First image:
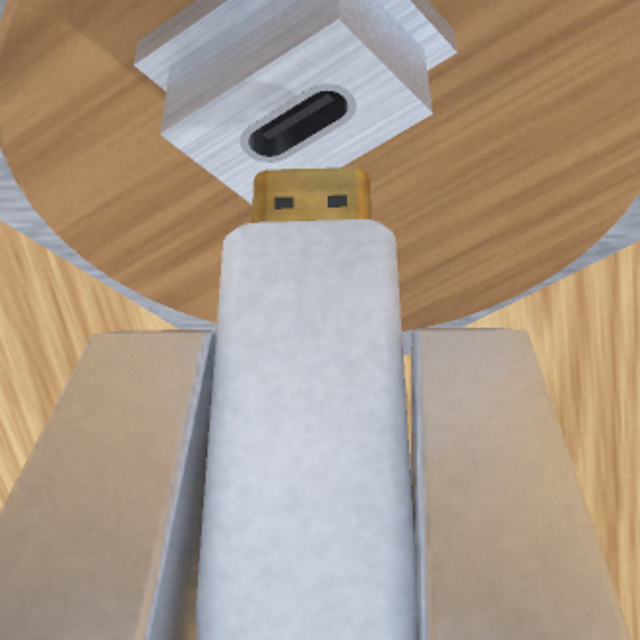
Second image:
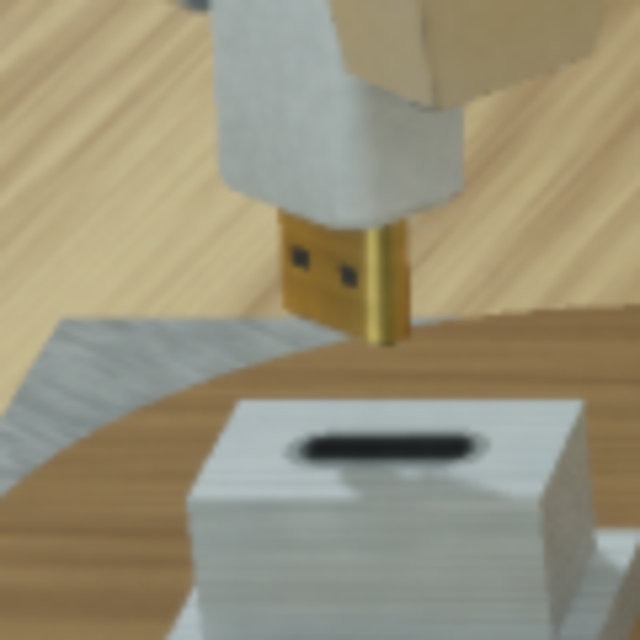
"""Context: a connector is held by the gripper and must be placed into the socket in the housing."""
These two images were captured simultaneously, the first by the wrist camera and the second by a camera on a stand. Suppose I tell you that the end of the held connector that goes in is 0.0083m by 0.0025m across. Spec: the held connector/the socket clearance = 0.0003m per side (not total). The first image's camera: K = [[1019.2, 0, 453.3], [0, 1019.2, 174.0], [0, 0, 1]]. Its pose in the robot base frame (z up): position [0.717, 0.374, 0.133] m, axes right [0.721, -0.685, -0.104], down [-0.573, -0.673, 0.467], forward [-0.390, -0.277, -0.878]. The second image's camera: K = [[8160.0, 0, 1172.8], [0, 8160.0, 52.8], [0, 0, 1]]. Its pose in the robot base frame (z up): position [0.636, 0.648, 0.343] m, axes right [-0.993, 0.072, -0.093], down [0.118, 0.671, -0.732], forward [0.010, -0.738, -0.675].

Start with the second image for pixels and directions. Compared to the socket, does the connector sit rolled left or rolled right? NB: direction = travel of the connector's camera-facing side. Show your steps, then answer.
Across its leading end, its midline runs from x=326, y=331 to x=366, y=317
Matched to the socket, that would run from x=341, y=333 to x=352, y=315
So it's rolled about 37° left
So: left
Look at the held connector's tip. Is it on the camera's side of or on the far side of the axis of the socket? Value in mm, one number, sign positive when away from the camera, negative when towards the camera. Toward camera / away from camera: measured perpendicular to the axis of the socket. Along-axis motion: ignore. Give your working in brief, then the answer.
The second image: leading end at x=346, y=324, socket at x=387, y=449
The first image: leading end at x=312, y=177, socket at x=297, y=124
Let g be the gap along the axis, d the offset away from the second image's camera, and s the offset to the right in the second image
s ≈ -1.4 mm
In the second image it looks 6.3 mm out along the axis: 0.91 g + 0.41 d = 6.3
In the first image it looks 1.0 mm across the axis (right is positive): 0.82 d - 0.58 s = 1.0
Solving: g = 6.8 mm, d = 0.2 mm
So: 0.2
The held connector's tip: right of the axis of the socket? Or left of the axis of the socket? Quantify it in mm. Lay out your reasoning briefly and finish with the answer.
Leading end at x=346, y=324, socket at x=387, y=449
Gap along the axis ≈ 6.7 mm
Pushed straight in, it lands at x=359, y=449
Its miss has a component of 28.0 px left
Scale that way ≈ 20.51 px/mm
Offset = 28.0 / 20.51 = 1.4 mm
So: 1.4 mm left
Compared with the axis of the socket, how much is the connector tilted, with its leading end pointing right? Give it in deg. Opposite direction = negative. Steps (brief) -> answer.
Leading end at x=346, y=324
10 mm back along its center line: x=339, y=131
If it were straight, that would be at x=327, y=134
The difference has a component of 12.3 px right
At about 20.82 px/mm, that's 12.3 / 20.82 = 0.6 mm
Its rear end leans asin(0.6 / 10) = 3° that way, so its leading end points left
So: -3
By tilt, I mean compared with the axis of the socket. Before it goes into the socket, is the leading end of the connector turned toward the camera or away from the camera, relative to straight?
toward
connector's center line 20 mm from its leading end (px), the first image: x=311, y=432
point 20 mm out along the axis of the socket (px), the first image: x=296, y=336
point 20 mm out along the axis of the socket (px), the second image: x=349, y=70
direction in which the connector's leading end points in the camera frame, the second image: [0.00, 0.94, 0.33]
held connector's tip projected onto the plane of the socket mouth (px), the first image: x=311, y=115
